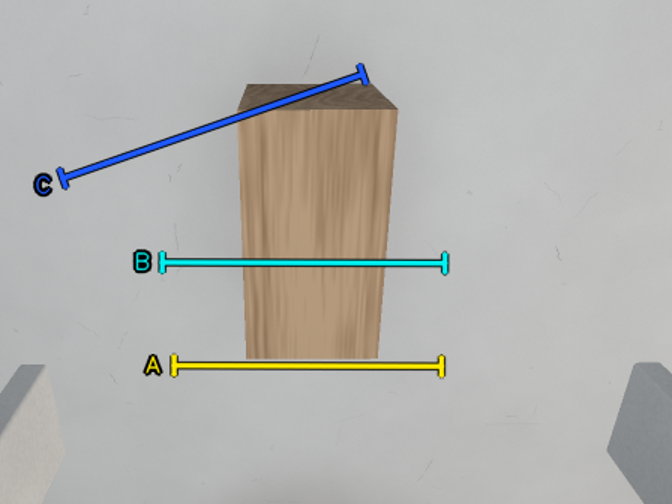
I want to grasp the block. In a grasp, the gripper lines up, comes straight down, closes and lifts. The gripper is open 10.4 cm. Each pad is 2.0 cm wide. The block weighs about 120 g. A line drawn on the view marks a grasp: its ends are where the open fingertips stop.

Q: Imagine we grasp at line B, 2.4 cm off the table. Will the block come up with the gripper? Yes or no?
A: Yes
